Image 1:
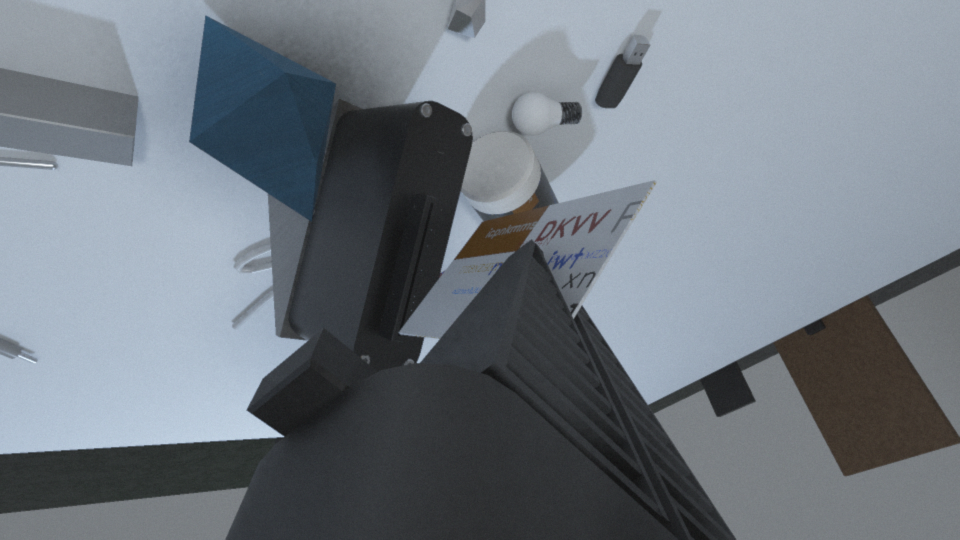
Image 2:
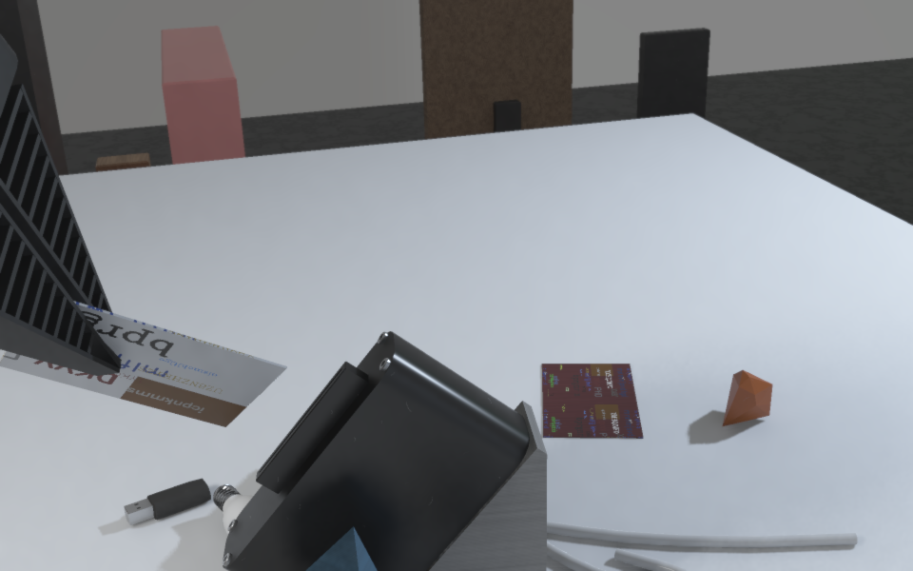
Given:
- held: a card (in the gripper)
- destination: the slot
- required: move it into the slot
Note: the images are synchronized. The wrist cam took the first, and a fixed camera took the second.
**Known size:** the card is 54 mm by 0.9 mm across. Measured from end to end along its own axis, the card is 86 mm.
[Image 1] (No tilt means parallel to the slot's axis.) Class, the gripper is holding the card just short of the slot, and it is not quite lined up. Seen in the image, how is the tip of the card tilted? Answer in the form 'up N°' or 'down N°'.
down 9°
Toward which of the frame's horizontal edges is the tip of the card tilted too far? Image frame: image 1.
Toward the bottom edge
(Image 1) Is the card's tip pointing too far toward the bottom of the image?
Yes
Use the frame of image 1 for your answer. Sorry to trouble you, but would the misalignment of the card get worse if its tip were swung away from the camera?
Yes
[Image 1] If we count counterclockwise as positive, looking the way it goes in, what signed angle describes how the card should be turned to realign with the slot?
30°
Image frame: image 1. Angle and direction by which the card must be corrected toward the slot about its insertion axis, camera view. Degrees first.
30° counterclockwise
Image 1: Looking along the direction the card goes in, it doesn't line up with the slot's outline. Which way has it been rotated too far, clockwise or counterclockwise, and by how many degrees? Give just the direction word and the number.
clockwise 30
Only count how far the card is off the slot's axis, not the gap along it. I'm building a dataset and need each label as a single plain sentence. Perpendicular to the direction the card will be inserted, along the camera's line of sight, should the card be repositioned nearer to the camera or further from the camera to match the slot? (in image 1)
It should be repositioned further from the camera.
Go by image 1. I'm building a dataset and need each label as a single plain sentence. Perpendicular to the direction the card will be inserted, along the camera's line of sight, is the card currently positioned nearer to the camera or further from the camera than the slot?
It is positioned nearer to the camera.
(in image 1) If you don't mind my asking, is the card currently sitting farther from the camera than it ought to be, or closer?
closer
